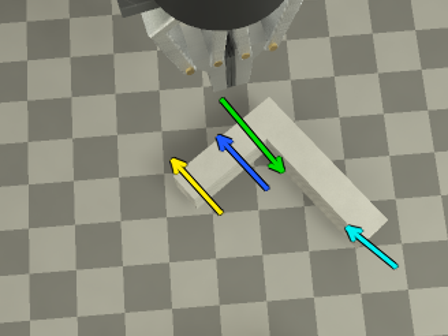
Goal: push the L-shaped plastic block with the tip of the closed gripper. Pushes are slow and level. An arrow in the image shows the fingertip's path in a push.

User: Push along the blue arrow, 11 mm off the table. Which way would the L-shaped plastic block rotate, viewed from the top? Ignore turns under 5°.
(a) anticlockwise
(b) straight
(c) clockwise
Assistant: c
